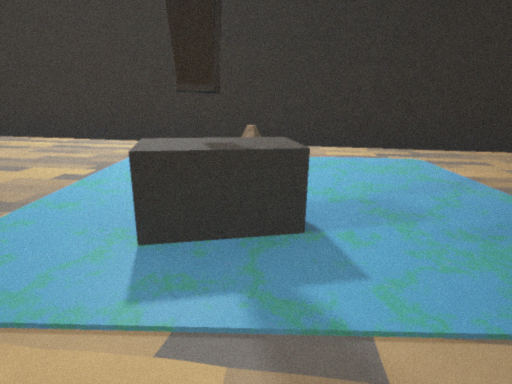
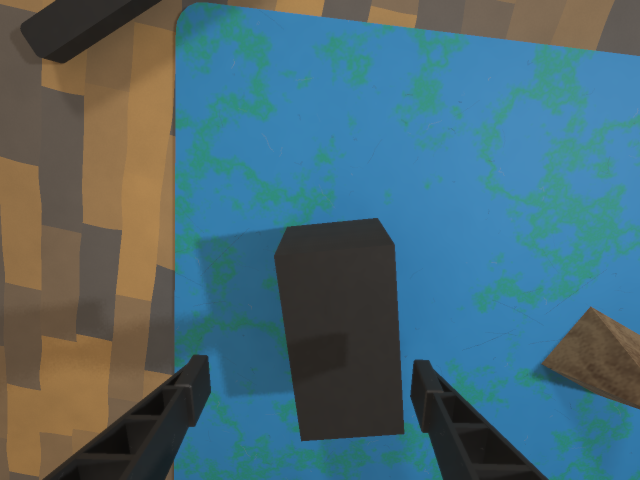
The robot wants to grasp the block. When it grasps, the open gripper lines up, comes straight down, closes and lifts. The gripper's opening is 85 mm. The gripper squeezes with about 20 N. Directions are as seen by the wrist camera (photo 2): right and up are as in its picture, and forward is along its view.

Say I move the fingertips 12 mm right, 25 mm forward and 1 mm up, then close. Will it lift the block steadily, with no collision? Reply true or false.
false

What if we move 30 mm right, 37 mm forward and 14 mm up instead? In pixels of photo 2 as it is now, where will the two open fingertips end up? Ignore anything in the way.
(289, 321) and (451, 324)

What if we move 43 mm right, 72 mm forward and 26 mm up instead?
(313, 288) and (450, 290)
